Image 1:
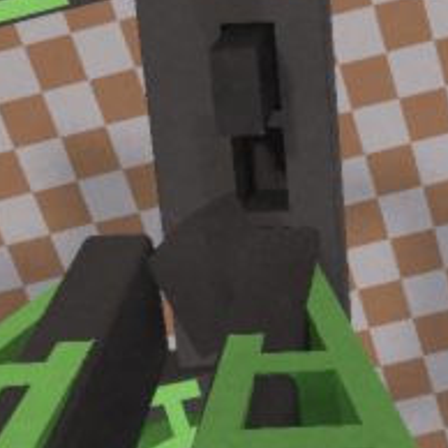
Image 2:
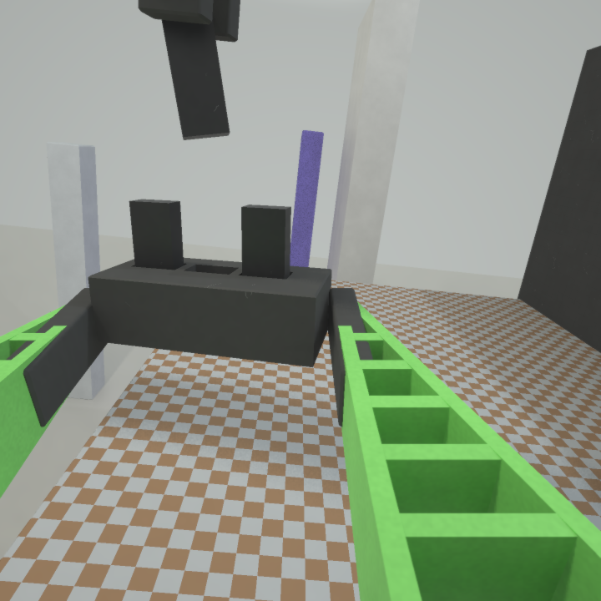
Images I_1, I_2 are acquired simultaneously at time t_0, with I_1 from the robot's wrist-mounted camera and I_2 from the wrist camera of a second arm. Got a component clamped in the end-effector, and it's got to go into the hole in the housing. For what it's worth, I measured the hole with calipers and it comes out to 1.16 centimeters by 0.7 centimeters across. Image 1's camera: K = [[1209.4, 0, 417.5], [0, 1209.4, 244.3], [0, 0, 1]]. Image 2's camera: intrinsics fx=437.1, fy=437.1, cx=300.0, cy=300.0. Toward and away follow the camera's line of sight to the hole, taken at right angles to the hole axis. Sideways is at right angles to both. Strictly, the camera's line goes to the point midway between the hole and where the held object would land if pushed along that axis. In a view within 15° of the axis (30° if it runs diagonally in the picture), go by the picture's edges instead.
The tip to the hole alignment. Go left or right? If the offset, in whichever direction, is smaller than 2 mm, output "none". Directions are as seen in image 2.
none
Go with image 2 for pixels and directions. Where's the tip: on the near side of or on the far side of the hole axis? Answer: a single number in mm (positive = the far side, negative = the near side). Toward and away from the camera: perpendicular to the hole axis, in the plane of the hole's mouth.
0
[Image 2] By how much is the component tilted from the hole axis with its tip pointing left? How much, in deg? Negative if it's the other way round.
-8
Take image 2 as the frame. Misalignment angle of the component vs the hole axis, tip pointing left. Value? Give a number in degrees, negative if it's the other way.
-8
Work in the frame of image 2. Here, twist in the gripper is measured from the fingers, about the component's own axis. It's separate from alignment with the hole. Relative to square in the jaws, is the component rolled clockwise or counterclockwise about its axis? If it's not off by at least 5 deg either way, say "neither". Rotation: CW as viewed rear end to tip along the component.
counterclockwise
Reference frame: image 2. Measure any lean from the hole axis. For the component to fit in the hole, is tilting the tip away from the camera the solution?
Yes
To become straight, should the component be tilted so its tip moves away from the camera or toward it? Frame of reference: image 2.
It should be tilted so its tip moves away from the camera.
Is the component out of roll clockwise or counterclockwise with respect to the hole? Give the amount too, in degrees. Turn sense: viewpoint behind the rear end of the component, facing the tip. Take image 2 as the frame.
counterclockwise, 25 deg
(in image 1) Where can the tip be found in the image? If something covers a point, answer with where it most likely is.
(234, 243)
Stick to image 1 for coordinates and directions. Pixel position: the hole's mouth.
(260, 170)
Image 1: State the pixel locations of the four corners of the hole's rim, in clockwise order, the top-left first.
(229, 129), (282, 126), (289, 210), (238, 213)
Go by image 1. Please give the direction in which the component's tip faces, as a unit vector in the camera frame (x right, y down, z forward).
[-0.04, -0.18, 0.98]
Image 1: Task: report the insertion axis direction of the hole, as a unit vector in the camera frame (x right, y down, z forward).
[-0.02, -0.33, 0.94]
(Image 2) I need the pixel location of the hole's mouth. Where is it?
(211, 269)
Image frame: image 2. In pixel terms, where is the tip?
(206, 136)
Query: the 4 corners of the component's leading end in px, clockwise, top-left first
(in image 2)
(182, 137), (229, 132), (228, 135), (183, 140)
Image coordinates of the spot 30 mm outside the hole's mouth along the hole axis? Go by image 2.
(207, 138)
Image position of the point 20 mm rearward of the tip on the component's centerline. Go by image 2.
(189, 36)
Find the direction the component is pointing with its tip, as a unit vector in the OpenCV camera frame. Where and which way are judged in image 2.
[0.12, 0.96, 0.26]
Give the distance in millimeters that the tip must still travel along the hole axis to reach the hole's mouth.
30 mm
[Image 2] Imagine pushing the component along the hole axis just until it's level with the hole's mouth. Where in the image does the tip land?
(211, 268)
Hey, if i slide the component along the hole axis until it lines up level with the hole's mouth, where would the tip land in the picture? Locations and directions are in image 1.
(262, 168)
